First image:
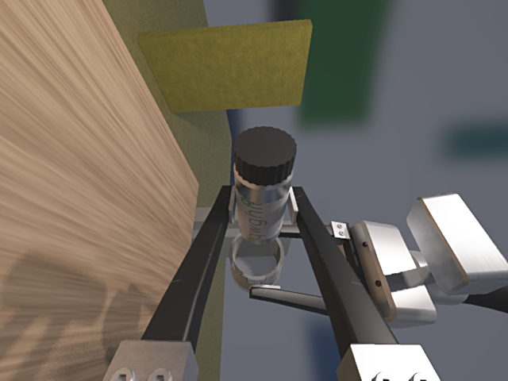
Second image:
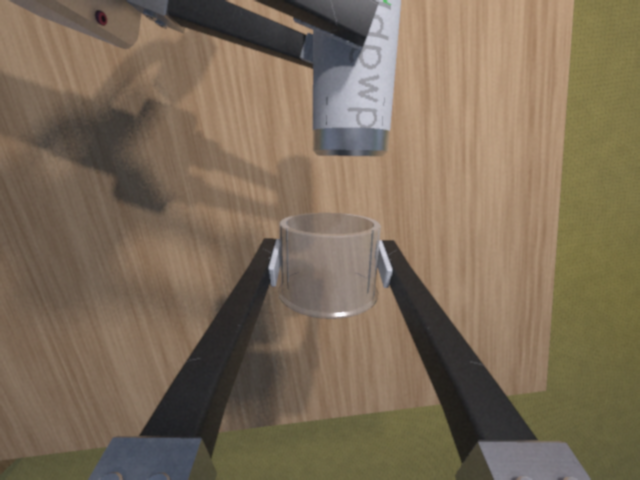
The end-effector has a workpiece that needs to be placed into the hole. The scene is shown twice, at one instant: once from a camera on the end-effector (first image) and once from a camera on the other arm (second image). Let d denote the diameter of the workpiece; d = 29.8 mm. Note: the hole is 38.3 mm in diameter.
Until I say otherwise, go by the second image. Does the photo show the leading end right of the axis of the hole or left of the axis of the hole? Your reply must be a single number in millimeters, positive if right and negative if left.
7.3

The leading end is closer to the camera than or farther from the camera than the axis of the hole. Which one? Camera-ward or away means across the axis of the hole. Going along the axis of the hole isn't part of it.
closer

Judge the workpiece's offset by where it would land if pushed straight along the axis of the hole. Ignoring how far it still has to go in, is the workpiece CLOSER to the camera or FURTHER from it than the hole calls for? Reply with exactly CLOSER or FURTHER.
CLOSER
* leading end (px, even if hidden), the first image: (259, 226)
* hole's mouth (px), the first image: (256, 251)
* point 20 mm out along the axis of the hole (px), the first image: (257, 240)
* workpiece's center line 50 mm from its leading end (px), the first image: (262, 179)
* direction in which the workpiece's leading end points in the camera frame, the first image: [-0.01, 0.63, 0.78]
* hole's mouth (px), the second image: (329, 222)
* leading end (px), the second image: (349, 156)
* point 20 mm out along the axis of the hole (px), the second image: (331, 175)
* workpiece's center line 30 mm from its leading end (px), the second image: (353, 70)
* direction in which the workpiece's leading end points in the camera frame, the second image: [-0.01, 0.96, 0.29]
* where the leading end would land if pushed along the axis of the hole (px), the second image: (346, 223)
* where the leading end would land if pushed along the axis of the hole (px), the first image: (258, 243)
